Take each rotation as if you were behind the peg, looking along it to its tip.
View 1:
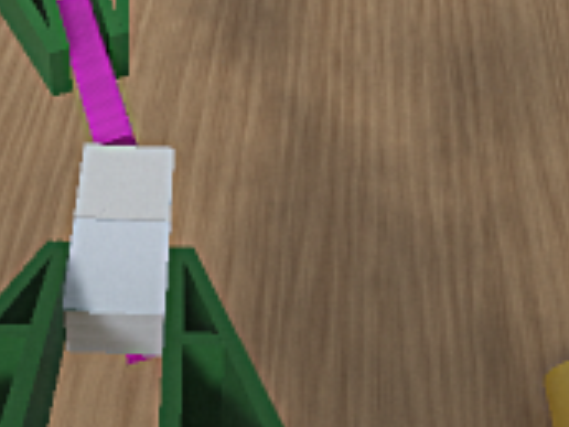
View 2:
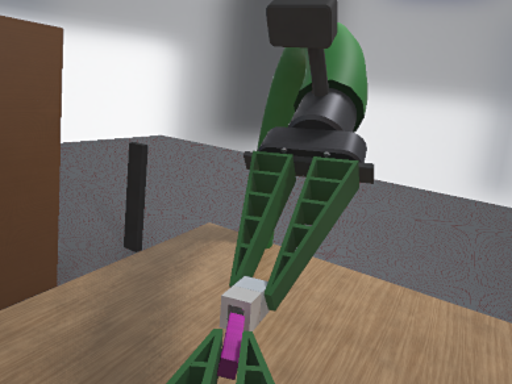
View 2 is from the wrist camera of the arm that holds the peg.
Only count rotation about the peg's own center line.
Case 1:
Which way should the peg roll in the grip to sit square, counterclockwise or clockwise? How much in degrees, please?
counterclockwise, 10 deg
